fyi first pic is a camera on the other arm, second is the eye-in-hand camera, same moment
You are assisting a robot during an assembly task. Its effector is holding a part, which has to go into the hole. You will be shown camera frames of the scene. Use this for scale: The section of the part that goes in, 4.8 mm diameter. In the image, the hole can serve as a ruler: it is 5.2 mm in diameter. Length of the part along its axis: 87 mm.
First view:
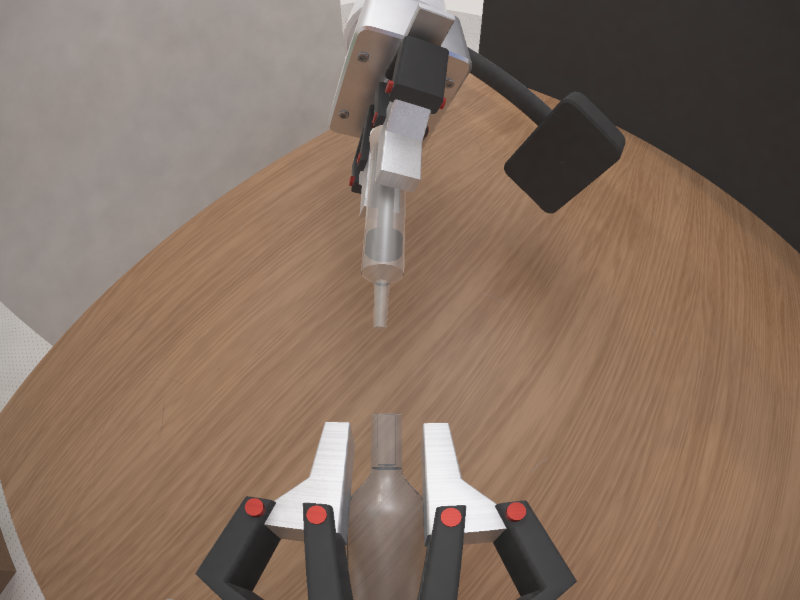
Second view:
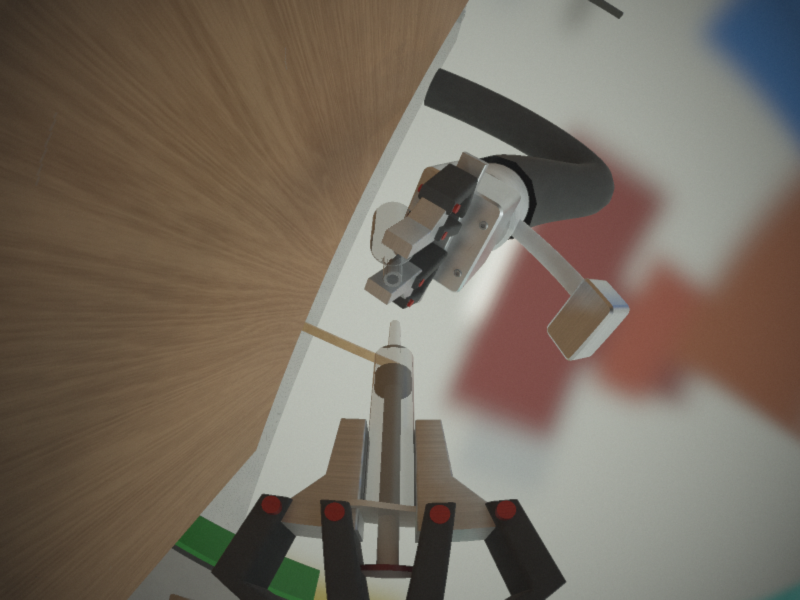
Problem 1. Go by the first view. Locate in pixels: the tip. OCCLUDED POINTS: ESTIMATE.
[380, 328]

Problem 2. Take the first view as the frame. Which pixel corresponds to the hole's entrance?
[386, 413]

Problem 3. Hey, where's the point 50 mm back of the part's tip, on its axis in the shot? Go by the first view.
[386, 191]

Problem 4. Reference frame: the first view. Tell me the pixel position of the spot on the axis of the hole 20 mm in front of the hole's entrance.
[387, 344]

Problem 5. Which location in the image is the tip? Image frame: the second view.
[395, 323]

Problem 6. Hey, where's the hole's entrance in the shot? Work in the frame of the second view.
[392, 279]

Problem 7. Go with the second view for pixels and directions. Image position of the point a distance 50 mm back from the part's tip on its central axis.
[391, 442]

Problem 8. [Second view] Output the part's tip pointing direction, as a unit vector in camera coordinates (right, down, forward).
[0.01, -0.62, 0.79]

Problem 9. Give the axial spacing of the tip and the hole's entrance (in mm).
24 mm

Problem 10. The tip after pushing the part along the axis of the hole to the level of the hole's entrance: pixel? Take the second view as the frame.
[394, 284]

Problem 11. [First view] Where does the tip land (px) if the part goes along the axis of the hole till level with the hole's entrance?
[378, 413]

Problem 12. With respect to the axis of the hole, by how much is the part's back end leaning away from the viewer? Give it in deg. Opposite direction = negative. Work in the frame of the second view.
-2

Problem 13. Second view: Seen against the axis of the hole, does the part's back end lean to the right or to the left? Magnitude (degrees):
Left, 2°

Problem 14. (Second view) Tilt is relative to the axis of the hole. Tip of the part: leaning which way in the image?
Right

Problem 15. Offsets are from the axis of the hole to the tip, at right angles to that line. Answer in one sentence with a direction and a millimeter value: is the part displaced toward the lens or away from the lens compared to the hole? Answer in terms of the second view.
It is displaced 3 mm away from the lens.
